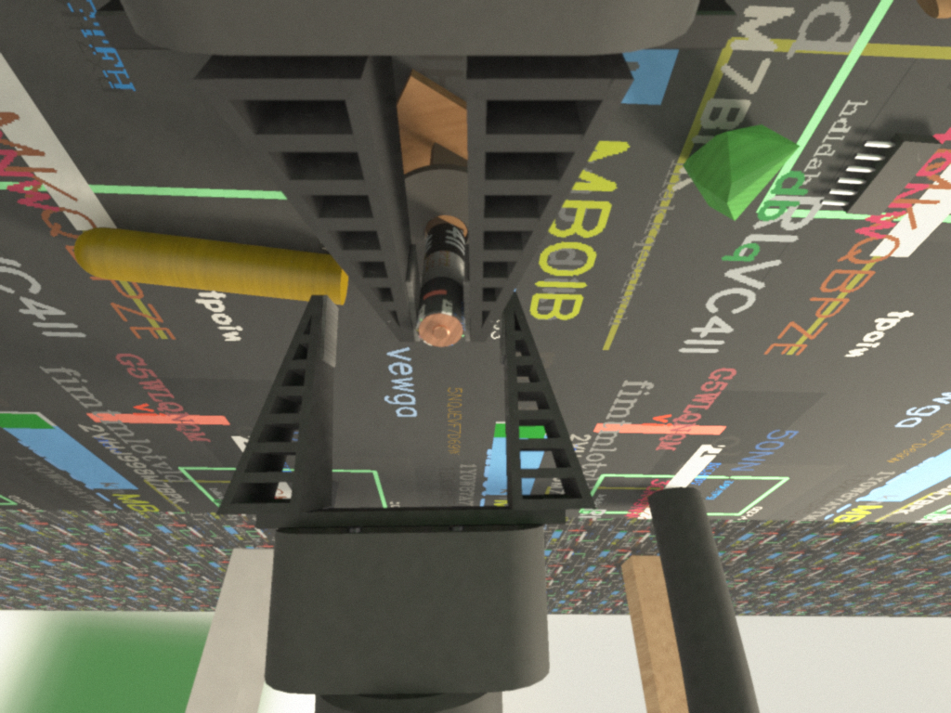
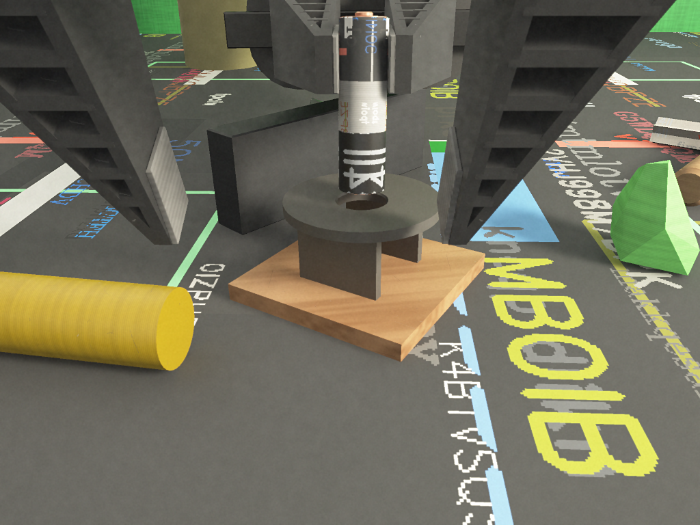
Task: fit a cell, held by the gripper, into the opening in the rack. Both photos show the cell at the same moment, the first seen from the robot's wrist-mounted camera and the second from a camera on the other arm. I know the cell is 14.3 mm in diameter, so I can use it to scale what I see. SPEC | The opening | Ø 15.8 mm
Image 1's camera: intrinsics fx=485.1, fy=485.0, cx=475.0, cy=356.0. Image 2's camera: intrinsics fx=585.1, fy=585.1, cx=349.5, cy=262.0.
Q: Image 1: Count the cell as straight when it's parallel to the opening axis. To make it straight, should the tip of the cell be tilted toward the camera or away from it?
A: The tip should be tilted 8° toward the camera.
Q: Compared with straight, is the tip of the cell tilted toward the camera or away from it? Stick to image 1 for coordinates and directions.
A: The tip is tilted 8° away from the camera.
